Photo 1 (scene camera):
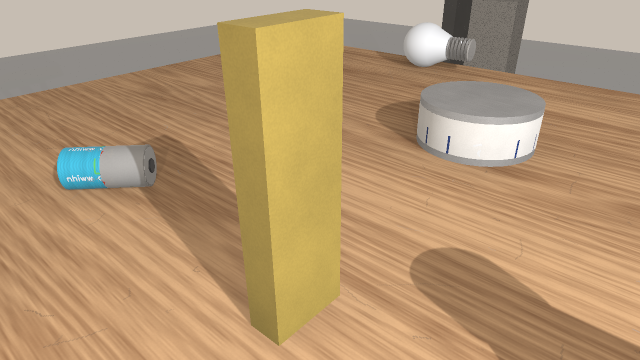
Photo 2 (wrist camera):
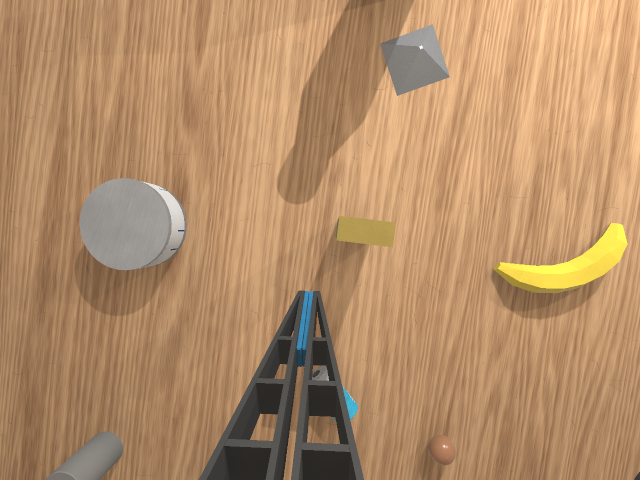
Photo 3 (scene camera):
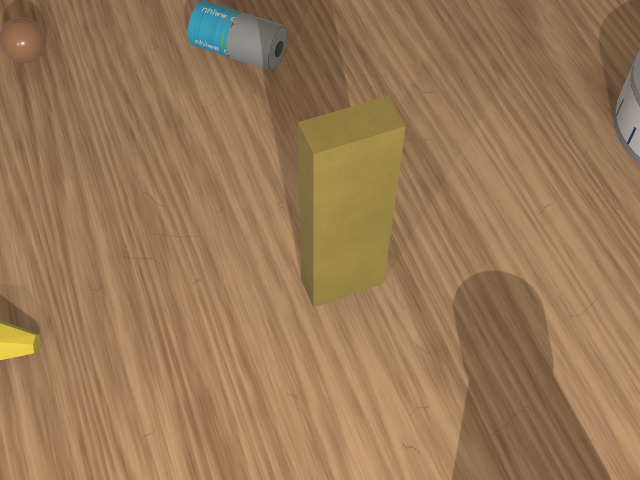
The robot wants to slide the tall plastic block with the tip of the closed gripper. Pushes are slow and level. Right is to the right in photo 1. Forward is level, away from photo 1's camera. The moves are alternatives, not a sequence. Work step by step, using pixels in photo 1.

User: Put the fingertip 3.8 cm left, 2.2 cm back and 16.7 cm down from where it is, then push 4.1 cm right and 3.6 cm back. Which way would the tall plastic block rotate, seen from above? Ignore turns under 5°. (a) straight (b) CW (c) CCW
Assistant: Center of mass: (291, 188)
Path: (197, 253) to (284, 312)
Looking along the push, its line passes 1.4 cm right of the center of mass.
Pushing on the right turns it counterclockwise.
Answer: c

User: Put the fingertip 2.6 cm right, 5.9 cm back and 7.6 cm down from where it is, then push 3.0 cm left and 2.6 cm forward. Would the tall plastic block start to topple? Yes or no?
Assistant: Center of mass: (291, 188)
Path: (353, 61) to (255, 43)
The push is 10.6 cm up, and the edge of the base is 0.8 cm past the center of mass.
Tipping takes table friction over about 0.1, and most tables have more.
Answer: Yes
